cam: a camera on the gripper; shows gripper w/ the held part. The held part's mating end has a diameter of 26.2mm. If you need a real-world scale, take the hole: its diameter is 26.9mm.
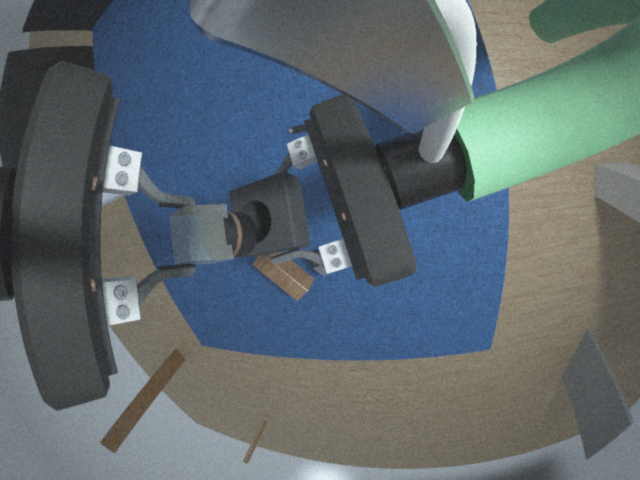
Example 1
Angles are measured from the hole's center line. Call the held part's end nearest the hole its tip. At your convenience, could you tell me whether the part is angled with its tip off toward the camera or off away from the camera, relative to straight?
Toward
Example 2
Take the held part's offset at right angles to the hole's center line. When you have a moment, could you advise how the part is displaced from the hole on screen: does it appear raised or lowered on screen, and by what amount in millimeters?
Lowered, 8 mm
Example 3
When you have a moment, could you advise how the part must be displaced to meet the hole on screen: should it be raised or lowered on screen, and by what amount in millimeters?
Raised, 8 mm
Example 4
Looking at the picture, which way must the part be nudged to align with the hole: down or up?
Up
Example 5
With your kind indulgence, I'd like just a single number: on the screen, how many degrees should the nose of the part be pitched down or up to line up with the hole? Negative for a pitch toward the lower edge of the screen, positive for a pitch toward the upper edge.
-3.9°
